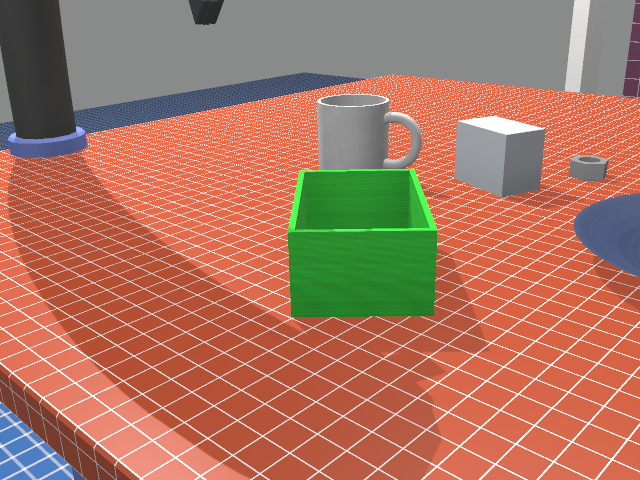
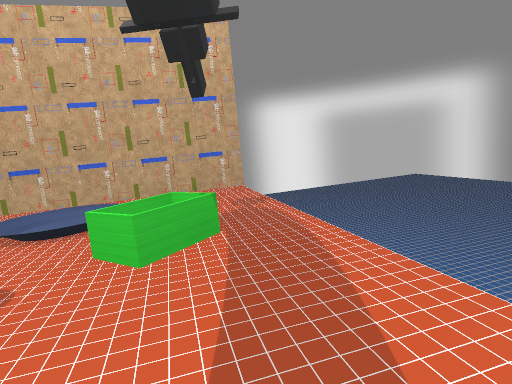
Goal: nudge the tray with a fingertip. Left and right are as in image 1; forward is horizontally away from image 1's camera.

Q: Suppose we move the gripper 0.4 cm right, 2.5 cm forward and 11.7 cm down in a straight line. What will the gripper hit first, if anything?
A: Nothing
